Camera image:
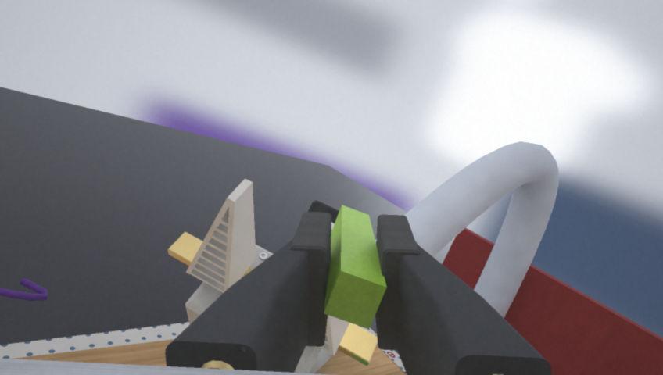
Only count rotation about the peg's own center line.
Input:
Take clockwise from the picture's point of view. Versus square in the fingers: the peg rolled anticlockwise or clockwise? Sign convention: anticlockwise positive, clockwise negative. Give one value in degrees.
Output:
-19
